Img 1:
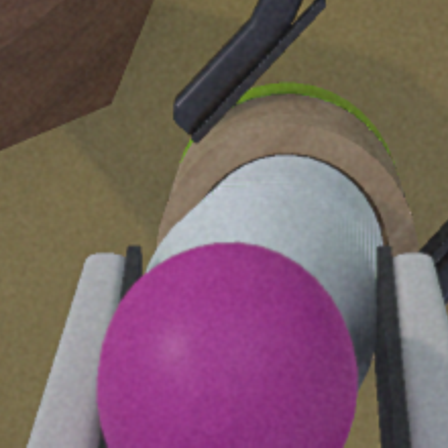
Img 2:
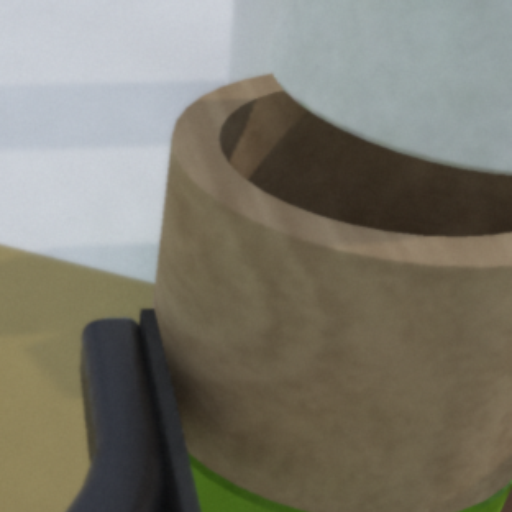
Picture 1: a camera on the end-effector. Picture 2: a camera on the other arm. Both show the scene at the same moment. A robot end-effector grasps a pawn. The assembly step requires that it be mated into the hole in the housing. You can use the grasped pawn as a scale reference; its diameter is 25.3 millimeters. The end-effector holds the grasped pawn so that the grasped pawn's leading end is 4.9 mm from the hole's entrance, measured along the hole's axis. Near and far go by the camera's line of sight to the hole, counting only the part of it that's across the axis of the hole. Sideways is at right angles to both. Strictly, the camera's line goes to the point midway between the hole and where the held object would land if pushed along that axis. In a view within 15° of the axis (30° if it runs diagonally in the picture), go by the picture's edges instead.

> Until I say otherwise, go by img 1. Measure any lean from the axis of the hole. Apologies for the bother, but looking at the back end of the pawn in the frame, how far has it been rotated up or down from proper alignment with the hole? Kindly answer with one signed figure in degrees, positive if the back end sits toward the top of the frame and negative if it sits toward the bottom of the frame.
+6°
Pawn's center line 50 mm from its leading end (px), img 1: (248, 334)
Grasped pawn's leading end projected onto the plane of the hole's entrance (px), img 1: (287, 245)

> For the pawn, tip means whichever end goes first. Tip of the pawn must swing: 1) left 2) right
1
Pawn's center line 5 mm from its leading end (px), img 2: (459, 31)
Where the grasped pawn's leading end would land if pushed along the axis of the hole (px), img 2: (413, 156)

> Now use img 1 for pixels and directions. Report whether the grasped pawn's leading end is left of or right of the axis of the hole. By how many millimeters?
0.0 mm
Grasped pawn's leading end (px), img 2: (430, 96)
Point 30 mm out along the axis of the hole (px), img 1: (287, 329)

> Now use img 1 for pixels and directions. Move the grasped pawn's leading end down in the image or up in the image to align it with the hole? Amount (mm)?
Down, 1.6 mm

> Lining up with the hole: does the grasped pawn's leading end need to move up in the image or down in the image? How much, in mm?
Down, 1.6 mm
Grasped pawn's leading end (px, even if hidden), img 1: (287, 255)
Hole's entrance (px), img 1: (287, 257)
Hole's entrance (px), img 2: (394, 149)

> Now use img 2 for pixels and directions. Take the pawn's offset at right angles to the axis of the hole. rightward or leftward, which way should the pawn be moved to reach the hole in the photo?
leftward

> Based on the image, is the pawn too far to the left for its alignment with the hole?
No
